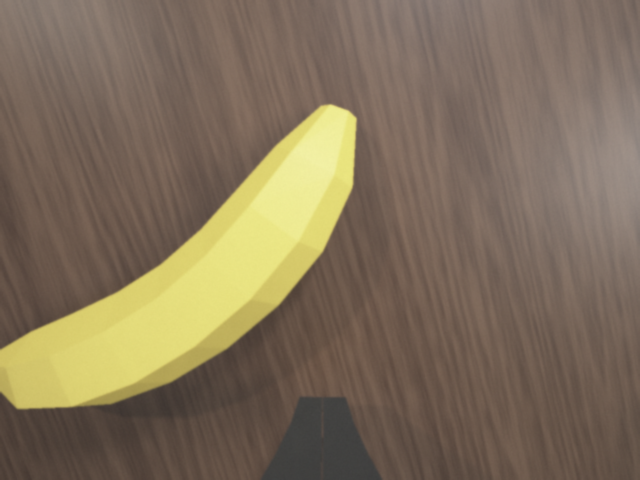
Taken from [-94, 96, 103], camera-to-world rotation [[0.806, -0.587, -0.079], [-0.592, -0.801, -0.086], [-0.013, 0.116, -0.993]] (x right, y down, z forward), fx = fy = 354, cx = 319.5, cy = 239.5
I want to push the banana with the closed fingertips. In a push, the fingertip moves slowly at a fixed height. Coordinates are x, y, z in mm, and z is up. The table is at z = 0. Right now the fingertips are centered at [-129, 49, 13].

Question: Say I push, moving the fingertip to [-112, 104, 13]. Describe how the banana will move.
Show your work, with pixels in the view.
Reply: The push goes from [322, 417] to [248, 214].
In the view, it goes mostly up.
The center of mass is at [185, 293].
The push's line passes right of the center of mass.
Pushing up, right of the center of mass, turns it counterclockwise.
Answer: It slides, and turns counterclockwise by about 30° (seen from above).

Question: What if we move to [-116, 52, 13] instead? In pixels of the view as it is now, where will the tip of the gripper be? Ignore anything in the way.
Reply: [354, 380]

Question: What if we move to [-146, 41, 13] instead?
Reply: [290, 471]
